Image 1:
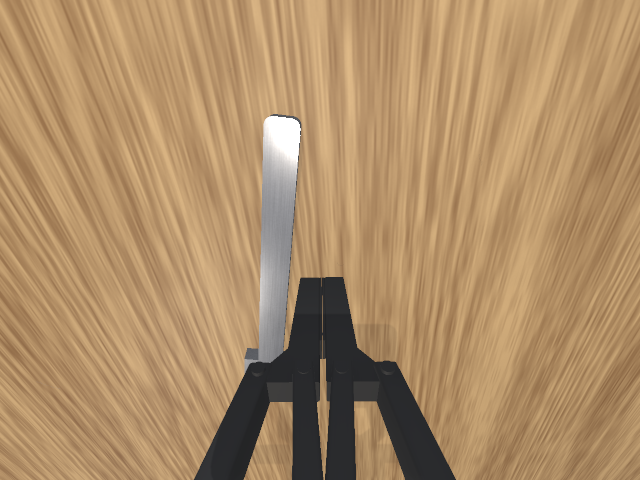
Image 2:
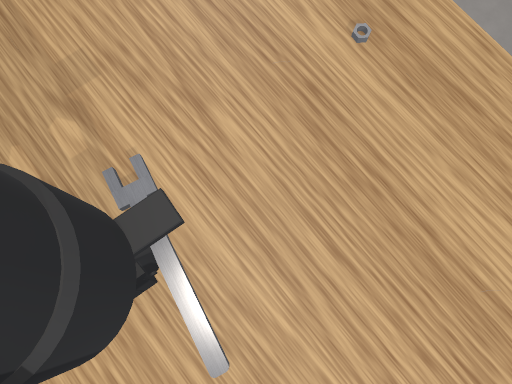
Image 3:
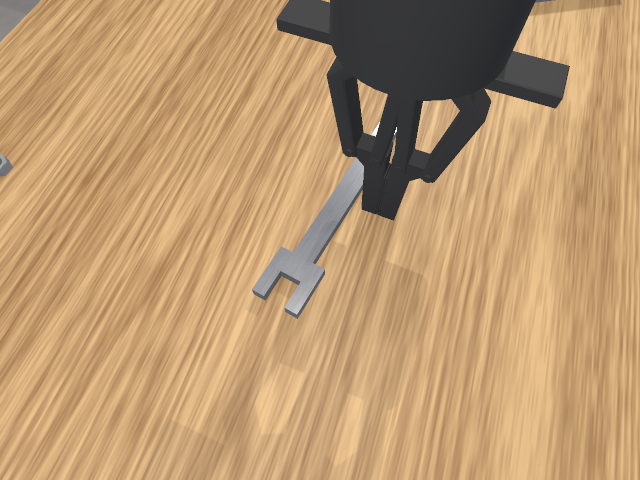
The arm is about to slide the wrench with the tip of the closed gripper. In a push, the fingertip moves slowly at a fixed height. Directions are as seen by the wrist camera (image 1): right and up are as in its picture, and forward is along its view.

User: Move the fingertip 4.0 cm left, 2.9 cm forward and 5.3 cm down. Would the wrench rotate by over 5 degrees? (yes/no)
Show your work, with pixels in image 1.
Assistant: The push goes from (321, 285) to (254, 366).
In image 1, it goes mostly down.
The center of mass is at (274, 299).
The push's line passes right of the center of mass.
Pushing down, right of the center of mass, turns it clockwise.
Answer: yes
